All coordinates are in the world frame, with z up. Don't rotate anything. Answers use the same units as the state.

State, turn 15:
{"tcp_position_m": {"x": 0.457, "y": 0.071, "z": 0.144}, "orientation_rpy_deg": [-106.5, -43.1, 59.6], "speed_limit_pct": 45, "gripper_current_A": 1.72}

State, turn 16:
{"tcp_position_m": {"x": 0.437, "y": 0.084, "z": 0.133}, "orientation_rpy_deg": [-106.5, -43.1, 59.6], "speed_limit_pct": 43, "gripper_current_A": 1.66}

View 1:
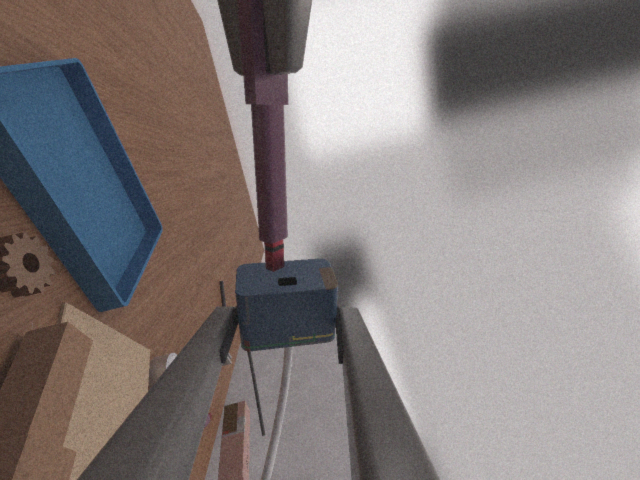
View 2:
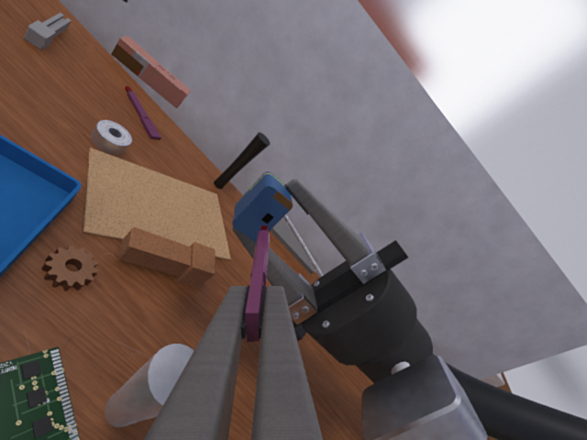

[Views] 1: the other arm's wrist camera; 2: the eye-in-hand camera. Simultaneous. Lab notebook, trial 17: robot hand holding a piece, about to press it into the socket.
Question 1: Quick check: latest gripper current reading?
1.66 A
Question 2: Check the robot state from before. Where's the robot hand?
{"x": 0.437, "y": 0.084, "z": 0.133}
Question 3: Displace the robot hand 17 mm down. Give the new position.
{"x": 0.437, "y": 0.084, "z": 0.116}
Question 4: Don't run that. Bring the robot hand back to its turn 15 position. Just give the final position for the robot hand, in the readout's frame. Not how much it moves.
{"x": 0.457, "y": 0.071, "z": 0.144}
